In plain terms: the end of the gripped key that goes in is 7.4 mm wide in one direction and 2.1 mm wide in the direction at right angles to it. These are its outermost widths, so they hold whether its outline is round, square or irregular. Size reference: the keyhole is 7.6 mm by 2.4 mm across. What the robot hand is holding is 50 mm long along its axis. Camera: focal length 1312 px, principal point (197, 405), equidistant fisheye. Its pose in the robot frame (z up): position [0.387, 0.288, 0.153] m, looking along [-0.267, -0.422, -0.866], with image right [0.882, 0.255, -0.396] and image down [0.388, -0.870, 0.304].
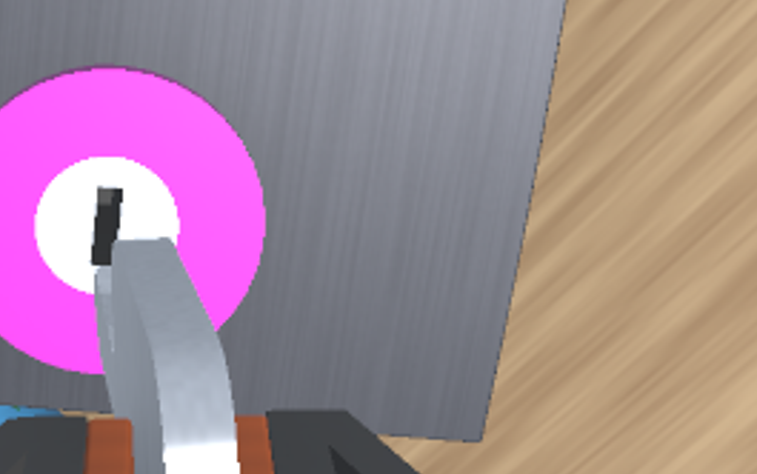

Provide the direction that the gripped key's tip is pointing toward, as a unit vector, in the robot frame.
[-0.53, -0.08, -0.85]

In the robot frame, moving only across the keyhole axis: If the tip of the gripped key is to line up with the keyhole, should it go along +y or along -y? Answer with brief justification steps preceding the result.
Move right ≈ 0.2 mm, along [0.84, 0.27, -0.46]
Move to the far side ≈ -0.9 mm, along [0.27, -0.96, -0.07]
y: 0.2 × 0.27 + -0.9 × -0.96 = 0.9 mm
Answer: +y

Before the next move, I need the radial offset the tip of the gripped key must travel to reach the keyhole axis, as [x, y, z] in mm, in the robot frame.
[-0.1, 0.9, 0.0]

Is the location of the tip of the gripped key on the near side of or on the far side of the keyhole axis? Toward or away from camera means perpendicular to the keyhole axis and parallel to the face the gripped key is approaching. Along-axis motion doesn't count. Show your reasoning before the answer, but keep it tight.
Tip at (107, 296), keyhole at (106, 226)
Gap along the axis ≈ 18.3 mm
Pushed straight in, it lands at (105, 235)
Its miss has a component of 8.9 px to the far side
Scale that way ≈ 10.31 px/mm
Offset = 8.9 / 10.31 = 0.9 mm
Answer: far side

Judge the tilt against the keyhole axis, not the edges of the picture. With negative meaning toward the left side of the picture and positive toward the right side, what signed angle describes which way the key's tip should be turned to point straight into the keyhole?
+4°

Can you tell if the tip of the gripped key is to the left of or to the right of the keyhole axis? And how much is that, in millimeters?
0.2 mm left

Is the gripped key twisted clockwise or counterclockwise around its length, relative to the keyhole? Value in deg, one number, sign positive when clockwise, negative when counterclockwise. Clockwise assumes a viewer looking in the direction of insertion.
-8

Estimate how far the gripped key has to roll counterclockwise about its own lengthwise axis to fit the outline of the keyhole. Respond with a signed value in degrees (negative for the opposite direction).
-8

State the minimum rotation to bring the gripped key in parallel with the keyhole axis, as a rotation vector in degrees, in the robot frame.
[1, -4, 0]
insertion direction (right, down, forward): [-0.08, -0.39, 0.92]
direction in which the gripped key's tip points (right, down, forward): [-0.15, -0.39, 0.91]
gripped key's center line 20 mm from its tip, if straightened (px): (112, 389)
